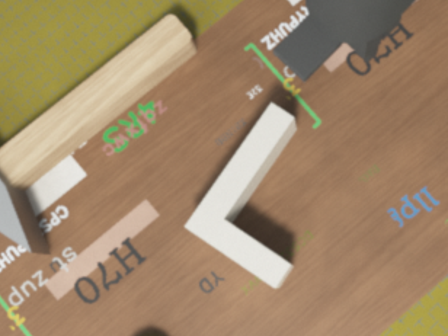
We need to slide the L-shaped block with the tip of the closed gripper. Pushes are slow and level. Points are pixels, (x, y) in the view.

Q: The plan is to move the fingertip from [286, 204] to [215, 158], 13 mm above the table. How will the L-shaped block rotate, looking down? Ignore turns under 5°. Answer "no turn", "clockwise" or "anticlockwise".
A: anticlockwise
